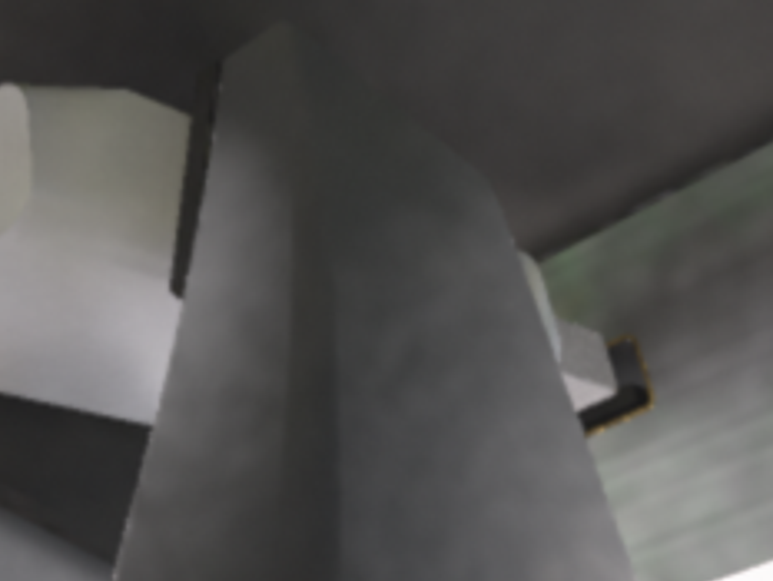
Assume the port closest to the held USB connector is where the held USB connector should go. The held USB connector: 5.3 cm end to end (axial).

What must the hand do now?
It's lined up and straight, so push it straight in.
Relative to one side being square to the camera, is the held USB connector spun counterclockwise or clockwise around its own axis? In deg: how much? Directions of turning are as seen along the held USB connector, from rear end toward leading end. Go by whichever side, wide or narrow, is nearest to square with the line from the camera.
counterclockwise, 36°
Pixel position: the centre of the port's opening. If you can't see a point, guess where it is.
(570, 402)
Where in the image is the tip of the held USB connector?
(542, 394)
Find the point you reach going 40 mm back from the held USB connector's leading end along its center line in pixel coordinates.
(127, 267)
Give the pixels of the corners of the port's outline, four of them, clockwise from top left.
(493, 401), (631, 336), (653, 403), (510, 467)
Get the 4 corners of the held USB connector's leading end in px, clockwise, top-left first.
(469, 395), (602, 332), (620, 392), (483, 453)
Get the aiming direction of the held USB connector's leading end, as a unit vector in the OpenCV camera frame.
[0.68, 0.32, 0.66]
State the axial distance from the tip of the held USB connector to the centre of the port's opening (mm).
3.3 mm
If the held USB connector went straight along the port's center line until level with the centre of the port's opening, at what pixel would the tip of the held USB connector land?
(567, 401)
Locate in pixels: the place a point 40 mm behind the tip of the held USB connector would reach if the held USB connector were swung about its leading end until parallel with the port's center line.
(126, 267)
